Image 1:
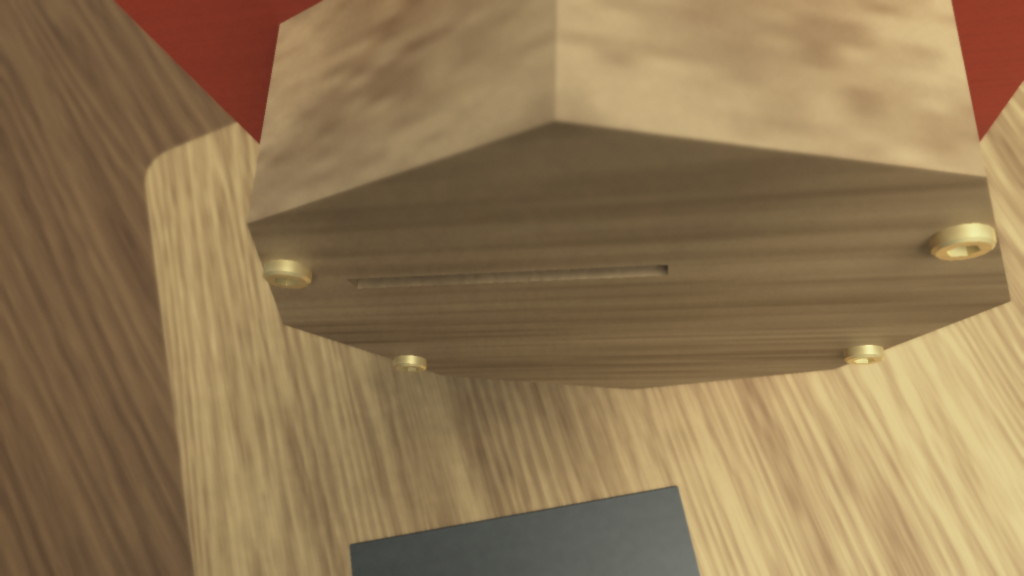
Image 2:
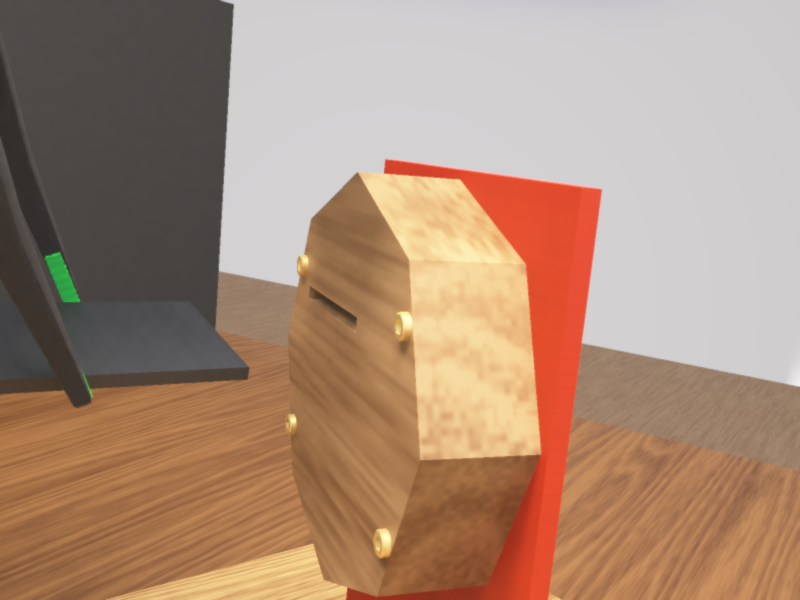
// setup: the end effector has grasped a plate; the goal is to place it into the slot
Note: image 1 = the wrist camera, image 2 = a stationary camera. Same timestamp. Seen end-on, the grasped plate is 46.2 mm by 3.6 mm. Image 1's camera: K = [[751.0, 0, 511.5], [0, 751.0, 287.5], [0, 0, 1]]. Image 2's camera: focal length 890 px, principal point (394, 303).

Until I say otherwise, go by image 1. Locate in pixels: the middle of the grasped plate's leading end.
(514, 515)
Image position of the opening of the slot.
(503, 277)
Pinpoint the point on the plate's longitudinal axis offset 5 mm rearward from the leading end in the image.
(521, 552)
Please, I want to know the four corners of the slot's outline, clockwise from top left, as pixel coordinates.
(346, 279), (667, 264), (668, 275), (357, 288)
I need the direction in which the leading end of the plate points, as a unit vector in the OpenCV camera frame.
[-0.17, -0.91, 0.38]
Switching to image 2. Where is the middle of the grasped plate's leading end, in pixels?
(216, 337)
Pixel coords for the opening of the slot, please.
(330, 307)
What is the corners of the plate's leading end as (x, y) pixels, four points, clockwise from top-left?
(189, 301), (250, 367), (248, 379), (188, 312)
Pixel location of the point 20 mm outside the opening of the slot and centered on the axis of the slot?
(262, 305)
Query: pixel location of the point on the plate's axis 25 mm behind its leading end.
(126, 340)
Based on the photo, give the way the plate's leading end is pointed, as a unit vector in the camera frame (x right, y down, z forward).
[0.84, -0.01, 0.55]
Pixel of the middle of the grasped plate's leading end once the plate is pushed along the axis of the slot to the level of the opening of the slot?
(329, 338)
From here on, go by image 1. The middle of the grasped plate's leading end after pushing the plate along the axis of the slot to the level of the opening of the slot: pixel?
(521, 297)
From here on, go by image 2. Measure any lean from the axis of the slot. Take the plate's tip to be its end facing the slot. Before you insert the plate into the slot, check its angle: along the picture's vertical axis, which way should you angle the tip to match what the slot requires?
Down
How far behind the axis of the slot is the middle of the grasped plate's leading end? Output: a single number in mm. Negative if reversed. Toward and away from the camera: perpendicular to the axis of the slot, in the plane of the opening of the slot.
1.0
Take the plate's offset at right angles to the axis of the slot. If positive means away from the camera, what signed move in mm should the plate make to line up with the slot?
-1.0 mm
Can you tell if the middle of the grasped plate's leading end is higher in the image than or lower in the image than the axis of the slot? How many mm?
9.0 mm lower
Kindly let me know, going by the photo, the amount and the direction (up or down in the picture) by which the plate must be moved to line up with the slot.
Up, 9.0 mm
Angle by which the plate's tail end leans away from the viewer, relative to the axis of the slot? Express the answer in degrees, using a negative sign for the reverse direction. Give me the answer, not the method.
-12
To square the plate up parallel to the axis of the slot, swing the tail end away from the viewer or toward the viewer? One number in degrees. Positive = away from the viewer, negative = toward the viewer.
12
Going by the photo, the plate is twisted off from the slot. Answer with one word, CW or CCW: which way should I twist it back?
CCW
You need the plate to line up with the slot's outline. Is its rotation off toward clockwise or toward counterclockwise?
It's off toward clockwise.
